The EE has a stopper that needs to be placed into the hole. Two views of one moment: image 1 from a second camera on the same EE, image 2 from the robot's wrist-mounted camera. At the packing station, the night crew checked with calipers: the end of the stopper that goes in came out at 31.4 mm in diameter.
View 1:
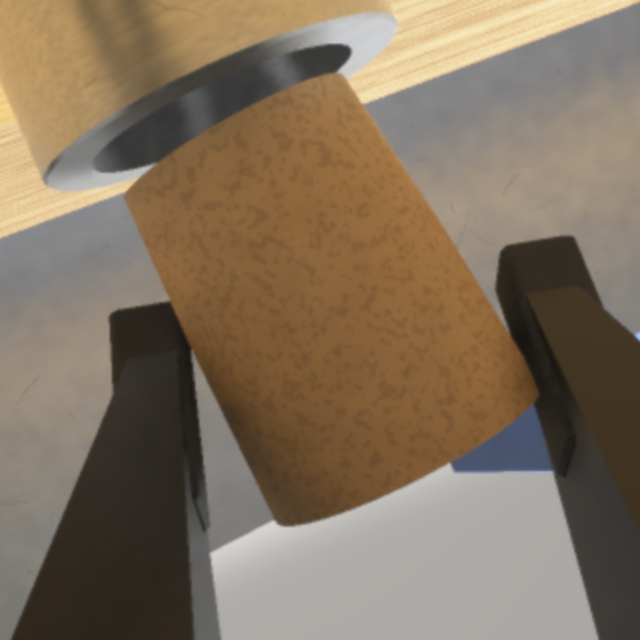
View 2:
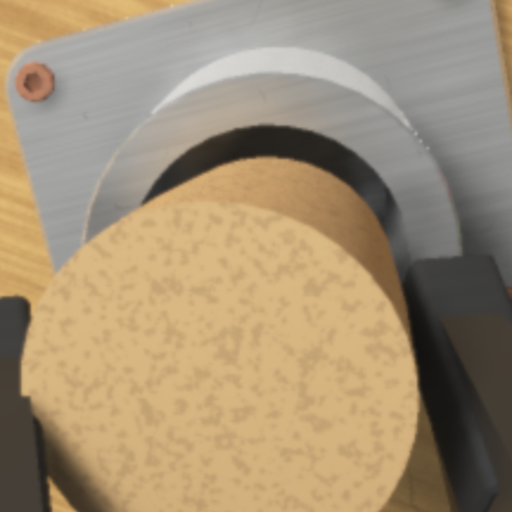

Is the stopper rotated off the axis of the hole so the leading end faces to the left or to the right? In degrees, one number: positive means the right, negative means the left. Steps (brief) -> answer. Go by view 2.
Leading end at (265, 281)
30 mm back along its center line: (228, 360)
If it were straight, that would be at (257, 362)
The difference has a component of 29.1 px to the left
At about 11.09 px/mm, that's 29.1 / 11.09 = 2.6 mm
Its tail end leans asin(2.6 / 30) = 5° that way, so its leading end points to the right
Final answer: +5
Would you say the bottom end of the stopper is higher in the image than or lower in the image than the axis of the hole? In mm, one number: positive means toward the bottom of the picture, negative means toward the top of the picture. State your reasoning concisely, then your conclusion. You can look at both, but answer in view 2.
Leading end at (265, 281), hole at (265, 264)
Gap along the axis ≈ 3.7 mm
Pushed straight in, it lands at (266, 274)
Its miss has a component of 9.5 px toward the bottom of the picture
Scale that way ≈ 8.36 px/mm
Offset = 9.5 / 8.36 = 1.1 mm
Final answer: +1.1
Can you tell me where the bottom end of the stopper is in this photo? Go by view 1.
(233, 140)
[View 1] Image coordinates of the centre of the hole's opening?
(221, 112)
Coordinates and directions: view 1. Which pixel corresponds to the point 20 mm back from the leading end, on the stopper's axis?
(317, 294)
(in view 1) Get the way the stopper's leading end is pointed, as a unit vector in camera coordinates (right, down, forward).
[-0.48, -0.88, 0.01]
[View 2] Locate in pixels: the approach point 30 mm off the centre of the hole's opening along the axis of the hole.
(257, 338)
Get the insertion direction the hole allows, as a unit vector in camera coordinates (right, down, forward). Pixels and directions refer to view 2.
[0.19, -0.29, 0.94]
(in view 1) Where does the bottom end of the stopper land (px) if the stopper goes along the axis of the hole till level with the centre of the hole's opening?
(220, 110)
